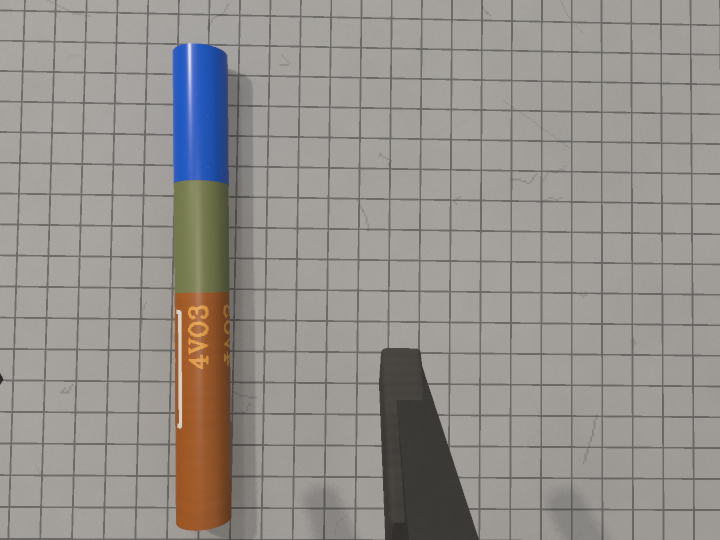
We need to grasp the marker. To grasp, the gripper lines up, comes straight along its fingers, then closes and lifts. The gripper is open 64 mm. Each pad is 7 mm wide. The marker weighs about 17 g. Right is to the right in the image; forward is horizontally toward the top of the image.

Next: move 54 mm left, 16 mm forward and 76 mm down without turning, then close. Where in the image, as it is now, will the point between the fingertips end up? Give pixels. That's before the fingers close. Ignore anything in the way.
(82, 276)

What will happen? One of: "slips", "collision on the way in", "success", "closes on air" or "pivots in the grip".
collision on the way in
